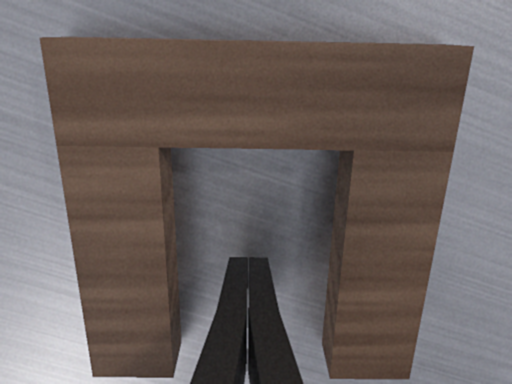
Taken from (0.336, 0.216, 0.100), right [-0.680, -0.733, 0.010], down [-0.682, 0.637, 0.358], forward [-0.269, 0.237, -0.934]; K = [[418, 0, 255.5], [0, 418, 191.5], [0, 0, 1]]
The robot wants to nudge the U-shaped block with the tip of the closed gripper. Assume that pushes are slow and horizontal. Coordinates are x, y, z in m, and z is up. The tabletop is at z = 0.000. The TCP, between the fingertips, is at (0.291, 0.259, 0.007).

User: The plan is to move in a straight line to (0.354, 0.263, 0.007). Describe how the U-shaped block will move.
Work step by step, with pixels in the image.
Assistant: The push goes from (248, 288) to (41, 125).
In the image, it goes mostly left.
The center of mass is at (255, 200).
The push's line passes below the center of mass.
Pushing left, below the center of mass, turns it clockwise.
Answer: It slides, and turns clockwise by about 25° (seen from above).
